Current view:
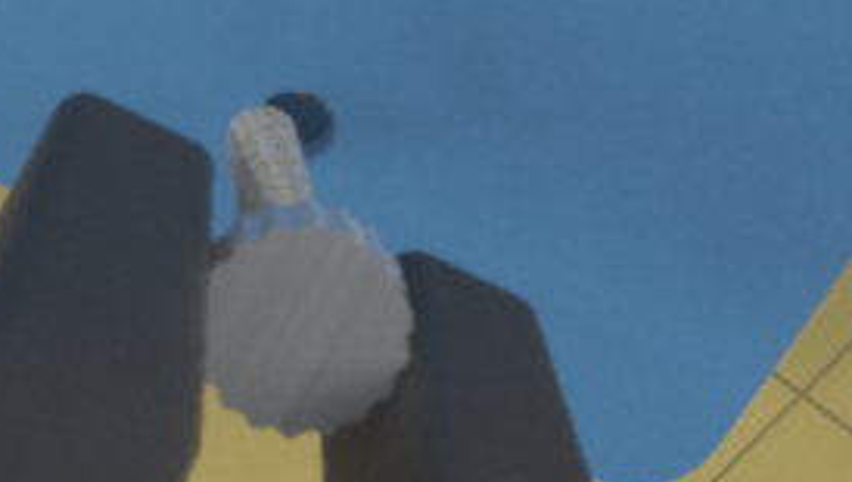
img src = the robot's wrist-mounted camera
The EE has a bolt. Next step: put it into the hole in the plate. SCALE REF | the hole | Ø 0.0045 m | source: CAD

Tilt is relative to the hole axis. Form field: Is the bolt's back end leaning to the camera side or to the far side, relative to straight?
The back end leans 12° to the camera side.
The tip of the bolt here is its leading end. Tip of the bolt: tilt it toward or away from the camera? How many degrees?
Toward, 12°
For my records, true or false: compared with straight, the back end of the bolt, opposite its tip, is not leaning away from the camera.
True
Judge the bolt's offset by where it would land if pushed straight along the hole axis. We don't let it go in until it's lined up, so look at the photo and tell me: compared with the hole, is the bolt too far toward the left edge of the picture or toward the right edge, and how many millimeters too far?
Toward the left edge, 2 mm
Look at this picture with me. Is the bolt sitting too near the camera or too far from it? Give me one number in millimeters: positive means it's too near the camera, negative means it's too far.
+1 mm
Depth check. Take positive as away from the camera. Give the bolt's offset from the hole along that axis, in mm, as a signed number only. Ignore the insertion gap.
-1
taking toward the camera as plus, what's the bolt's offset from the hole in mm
+1 mm
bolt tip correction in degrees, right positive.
4
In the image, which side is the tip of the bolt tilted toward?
Left
